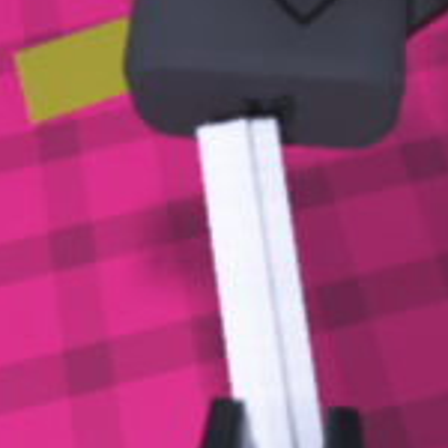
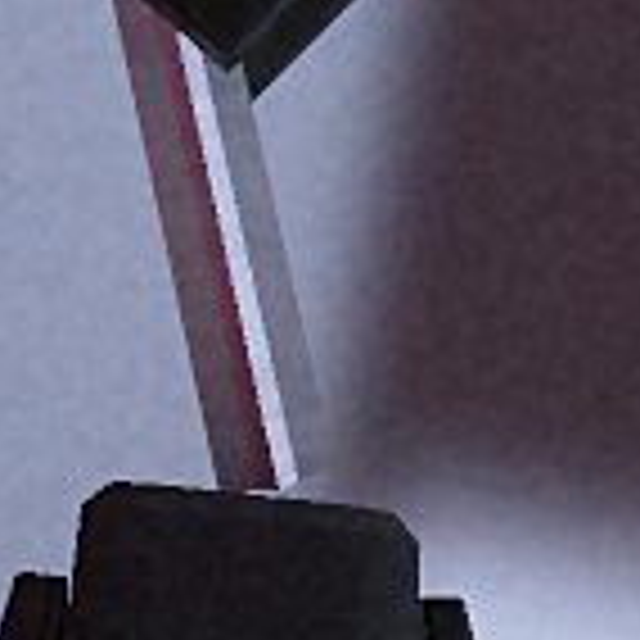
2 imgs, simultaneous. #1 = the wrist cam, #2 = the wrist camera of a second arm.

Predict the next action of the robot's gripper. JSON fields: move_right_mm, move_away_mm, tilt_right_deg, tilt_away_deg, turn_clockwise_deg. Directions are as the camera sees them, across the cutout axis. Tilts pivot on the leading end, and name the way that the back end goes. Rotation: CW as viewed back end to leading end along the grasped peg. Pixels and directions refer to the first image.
{"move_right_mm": 6.2, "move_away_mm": 0.7, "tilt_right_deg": -13, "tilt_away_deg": -17, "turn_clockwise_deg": 2}
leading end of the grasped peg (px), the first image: (233, 125)
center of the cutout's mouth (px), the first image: (275, 110)
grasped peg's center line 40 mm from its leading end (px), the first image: (272, 399)
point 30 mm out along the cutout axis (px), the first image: (260, 305)
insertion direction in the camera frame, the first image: [0.09, -0.86, 0.50]
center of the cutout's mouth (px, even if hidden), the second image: (262, 511)
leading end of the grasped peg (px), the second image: (277, 481)
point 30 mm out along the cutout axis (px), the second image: (287, 212)
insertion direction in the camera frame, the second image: [-0.11, 0.92, -0.38]
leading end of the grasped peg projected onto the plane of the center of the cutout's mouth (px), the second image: (274, 517)
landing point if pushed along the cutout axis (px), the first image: (235, 105)

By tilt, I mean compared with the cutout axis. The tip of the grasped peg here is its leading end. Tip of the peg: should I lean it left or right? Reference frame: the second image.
Left.

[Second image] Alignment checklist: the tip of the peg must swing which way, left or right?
left
